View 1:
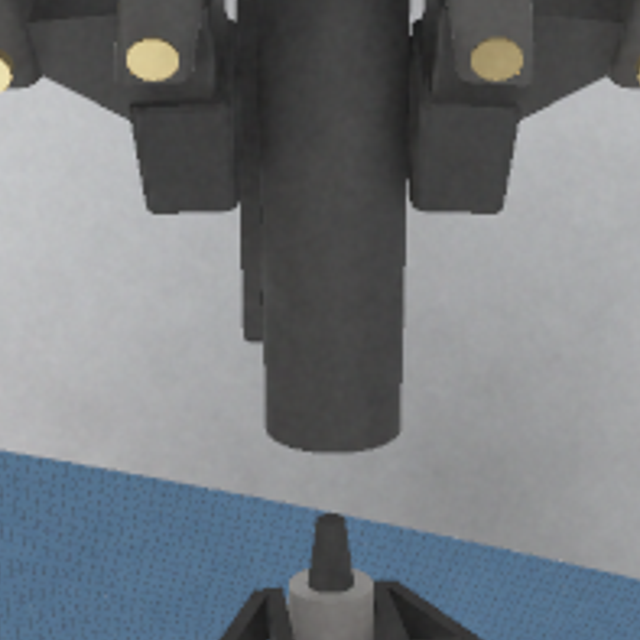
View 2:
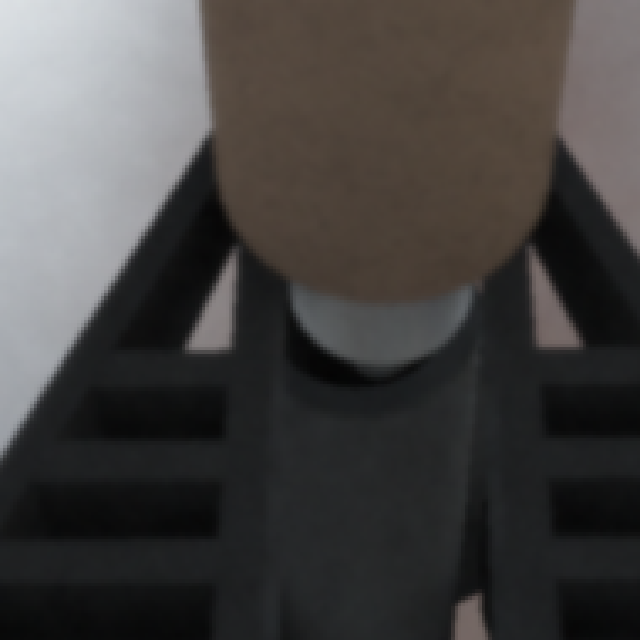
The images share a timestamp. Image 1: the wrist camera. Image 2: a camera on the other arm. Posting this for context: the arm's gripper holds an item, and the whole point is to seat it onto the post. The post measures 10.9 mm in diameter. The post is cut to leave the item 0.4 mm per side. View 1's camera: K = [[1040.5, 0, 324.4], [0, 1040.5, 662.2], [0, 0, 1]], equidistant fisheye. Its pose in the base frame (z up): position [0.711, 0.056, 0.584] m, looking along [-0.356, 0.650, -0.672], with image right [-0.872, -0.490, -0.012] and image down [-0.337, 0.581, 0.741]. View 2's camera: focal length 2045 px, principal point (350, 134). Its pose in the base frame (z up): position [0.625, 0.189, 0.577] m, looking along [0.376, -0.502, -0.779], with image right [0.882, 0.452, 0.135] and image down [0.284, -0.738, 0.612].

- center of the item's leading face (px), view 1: (333, 430)
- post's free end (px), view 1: (330, 518)
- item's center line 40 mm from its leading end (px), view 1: (334, 80)
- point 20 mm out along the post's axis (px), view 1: (330, 343)
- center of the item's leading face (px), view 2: (357, 307)
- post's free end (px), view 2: (379, 352)
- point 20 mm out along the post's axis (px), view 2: (376, 493)
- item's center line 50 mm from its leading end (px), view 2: (359, 631)
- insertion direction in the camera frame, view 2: [0.00, -0.55, -0.84]
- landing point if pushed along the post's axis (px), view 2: (357, 241)
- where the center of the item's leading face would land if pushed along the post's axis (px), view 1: (333, 495)
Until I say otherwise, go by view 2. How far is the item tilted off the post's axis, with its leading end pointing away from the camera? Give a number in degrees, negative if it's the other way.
3
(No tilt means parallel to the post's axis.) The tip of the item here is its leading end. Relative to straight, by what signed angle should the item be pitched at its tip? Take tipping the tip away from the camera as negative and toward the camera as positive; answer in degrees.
+3°
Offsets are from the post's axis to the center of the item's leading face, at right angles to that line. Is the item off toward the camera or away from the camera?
away from the camera
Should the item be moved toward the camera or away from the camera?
toward the camera
